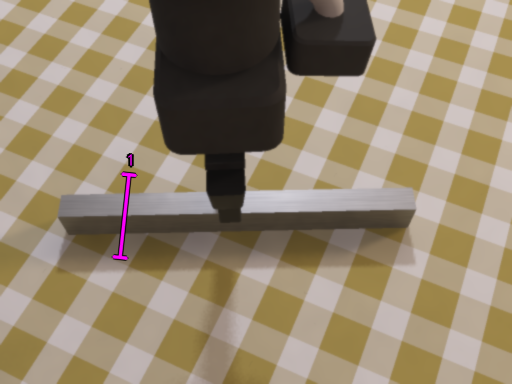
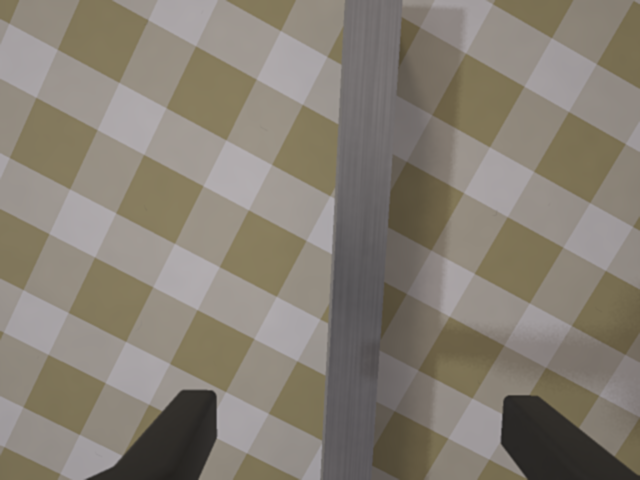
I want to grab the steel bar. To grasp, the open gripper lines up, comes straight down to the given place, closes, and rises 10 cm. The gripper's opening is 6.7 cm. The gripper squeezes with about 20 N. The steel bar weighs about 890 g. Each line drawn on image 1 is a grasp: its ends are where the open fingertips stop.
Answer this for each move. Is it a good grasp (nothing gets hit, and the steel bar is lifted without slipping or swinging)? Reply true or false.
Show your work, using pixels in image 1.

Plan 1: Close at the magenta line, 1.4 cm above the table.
Open fingertips: [129, 174] and [120, 257]
Way in: clear.
The fingers overlap it by 1.3 cm from their tips.
Width at the pads: 1.7 cm
Once gripped, the pads press on it head-on.
Weight: about 890 g
Center of mass: [237, 211], 8.0 cm horizontally from the middle of where it's gripped
That's more twist than the pads can resist.
Answer: false
